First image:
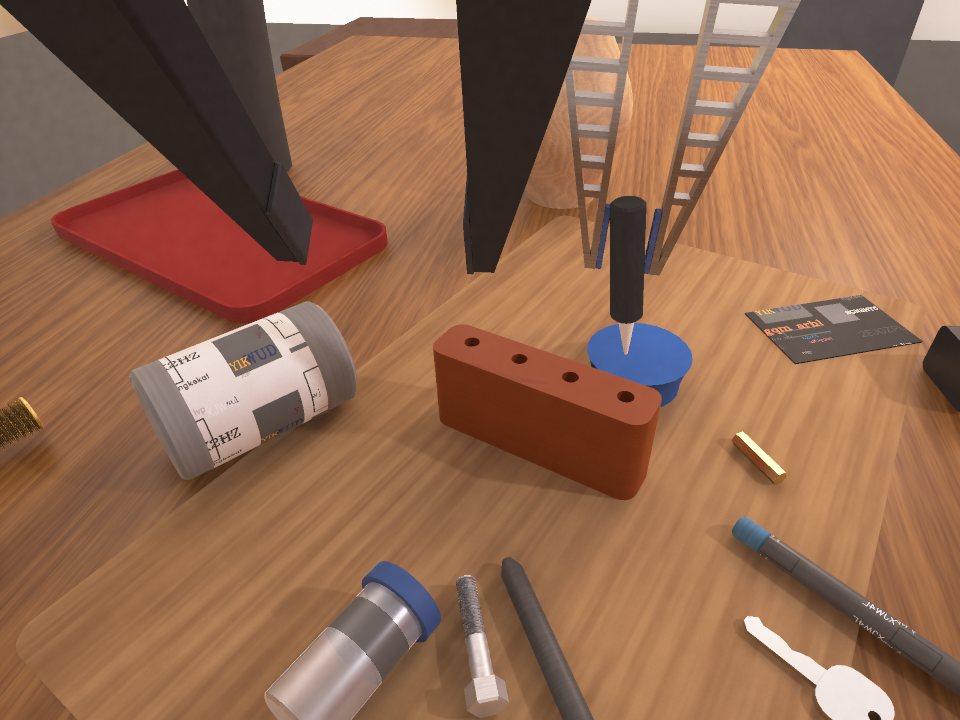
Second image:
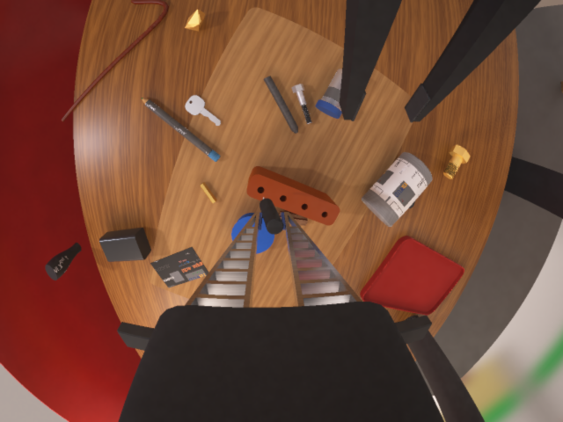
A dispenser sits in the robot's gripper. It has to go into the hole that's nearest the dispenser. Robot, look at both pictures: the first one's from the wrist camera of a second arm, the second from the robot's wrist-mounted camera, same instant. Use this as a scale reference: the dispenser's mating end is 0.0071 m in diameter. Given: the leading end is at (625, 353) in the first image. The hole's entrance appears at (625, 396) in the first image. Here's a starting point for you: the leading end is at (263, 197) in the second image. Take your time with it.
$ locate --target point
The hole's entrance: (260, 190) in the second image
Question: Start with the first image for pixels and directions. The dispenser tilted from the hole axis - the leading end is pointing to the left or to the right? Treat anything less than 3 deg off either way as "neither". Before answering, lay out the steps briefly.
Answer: Leading end at (625, 353)
50 mm back along its center line: (627, 244)
If it were straight, that would be at (641, 244)
The difference has a component of 14.3 px to the left
At about 2.8 px/mm, that's 14.3 / 2.8 = 5.1 mm
Its back end leans asin(5.1 / 50) = 6° that way, so its leading end points to the right
=> right
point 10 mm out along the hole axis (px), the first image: (628, 378)
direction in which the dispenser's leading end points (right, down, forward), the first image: [0.12, 0.79, 0.60]
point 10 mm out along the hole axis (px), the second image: (260, 192)
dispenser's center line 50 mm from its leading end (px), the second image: (271, 218)
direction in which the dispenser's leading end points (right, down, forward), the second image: [-0.22, -0.36, 0.91]
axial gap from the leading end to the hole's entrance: 22.1 mm
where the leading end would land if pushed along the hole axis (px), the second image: (263, 191)
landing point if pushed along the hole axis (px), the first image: (620, 393)
